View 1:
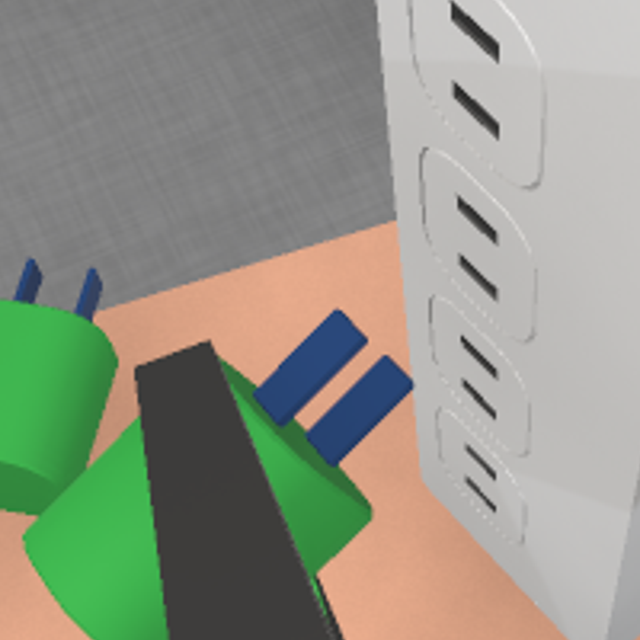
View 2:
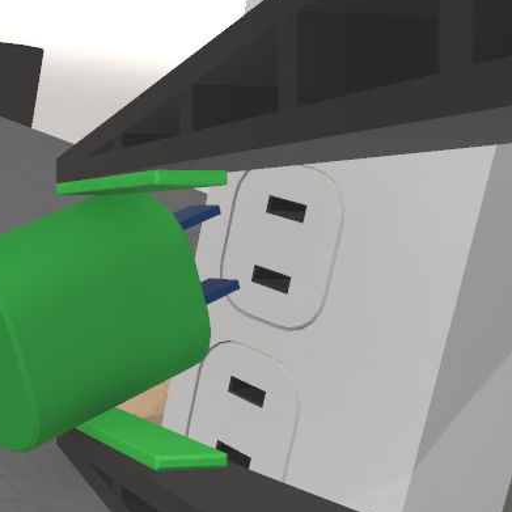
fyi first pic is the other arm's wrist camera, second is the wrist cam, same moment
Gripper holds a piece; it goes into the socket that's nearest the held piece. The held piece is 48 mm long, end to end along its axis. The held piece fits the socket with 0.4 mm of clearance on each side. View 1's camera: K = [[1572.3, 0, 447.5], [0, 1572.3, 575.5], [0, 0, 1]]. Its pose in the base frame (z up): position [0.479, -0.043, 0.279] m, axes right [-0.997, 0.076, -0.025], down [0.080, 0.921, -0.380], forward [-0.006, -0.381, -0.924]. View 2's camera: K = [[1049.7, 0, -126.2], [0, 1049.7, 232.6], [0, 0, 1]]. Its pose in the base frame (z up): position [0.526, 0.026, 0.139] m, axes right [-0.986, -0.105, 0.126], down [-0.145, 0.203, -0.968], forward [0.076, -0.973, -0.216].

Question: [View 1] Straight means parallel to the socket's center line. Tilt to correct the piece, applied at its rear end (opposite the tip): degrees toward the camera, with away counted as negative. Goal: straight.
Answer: 18°

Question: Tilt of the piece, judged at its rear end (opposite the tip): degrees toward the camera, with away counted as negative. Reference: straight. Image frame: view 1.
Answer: -18°

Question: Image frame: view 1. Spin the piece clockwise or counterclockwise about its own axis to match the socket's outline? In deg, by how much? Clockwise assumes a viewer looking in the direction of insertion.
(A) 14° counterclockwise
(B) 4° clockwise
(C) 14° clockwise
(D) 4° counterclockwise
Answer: C

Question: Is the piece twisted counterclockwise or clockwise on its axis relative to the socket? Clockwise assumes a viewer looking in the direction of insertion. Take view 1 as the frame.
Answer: counterclockwise

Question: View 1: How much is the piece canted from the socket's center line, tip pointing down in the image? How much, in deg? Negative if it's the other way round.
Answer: -9

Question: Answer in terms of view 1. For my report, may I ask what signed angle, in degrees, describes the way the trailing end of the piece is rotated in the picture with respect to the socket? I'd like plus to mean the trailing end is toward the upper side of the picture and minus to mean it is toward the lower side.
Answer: -9°

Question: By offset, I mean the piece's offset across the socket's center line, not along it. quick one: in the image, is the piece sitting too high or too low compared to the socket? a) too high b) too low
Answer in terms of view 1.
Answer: b

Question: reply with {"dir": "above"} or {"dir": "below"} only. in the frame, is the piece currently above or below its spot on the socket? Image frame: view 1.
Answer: {"dir": "below"}

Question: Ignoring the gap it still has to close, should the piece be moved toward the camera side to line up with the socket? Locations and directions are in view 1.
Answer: No

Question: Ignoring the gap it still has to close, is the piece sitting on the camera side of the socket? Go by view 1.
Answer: Yes
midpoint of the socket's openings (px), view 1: (477, 249)
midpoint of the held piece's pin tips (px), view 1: (378, 347)
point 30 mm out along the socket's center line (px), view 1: (294, 382)
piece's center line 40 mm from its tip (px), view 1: (157, 568)
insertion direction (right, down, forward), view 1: [0.77, -0.60, 0.23]
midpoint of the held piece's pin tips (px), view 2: (216, 245)
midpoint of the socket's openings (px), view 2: (278, 244)
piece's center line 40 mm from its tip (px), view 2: (20, 336)
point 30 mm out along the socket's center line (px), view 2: (153, 245)
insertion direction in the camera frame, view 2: [0.86, 0.00, 0.50]
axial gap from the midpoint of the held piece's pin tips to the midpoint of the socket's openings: 19 mm
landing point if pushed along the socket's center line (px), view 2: (294, 245)
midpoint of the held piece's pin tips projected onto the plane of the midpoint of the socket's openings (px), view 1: (494, 262)
